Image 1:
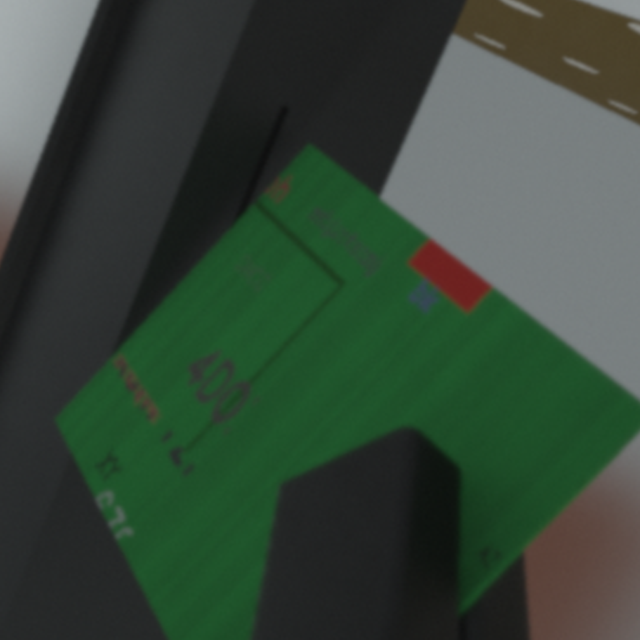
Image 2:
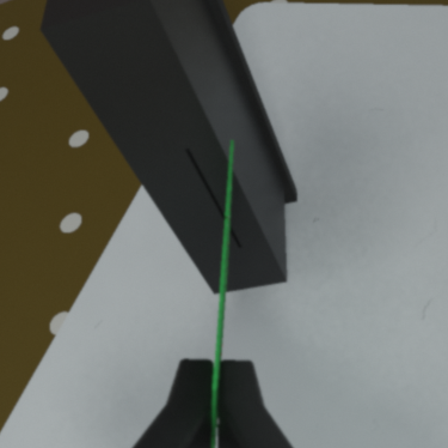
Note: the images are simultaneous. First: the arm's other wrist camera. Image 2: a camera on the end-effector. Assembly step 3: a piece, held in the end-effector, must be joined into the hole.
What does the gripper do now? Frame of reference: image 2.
Swing the piece's rear end 2° right and 4° farther from the camera, pivoting on its tip. Twist it 20° counterclockwise, as seen from its rear end. Move the piece 5 mm left and 3 mm farther from the camera. Then push it straight in.
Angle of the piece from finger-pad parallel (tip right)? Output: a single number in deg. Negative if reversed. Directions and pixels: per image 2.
2
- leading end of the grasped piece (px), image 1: (181, 284)
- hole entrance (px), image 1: (212, 281)
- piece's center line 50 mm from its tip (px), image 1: (312, 444)
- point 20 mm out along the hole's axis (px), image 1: (263, 323)
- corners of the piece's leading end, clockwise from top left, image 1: (302, 150), (306, 154), (65, 415), (60, 411)
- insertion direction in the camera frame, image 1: [-0.38, -0.39, 0.84]
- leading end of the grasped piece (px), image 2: (229, 201)
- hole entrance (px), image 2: (216, 202)
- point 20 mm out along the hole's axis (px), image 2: (214, 250)
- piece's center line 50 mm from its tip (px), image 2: (221, 326)
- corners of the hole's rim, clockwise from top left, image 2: (186, 151), (190, 150), (241, 245), (238, 246)
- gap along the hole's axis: 2 mm
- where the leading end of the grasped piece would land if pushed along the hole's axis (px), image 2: (229, 196)
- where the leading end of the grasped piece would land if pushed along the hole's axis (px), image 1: (176, 280)
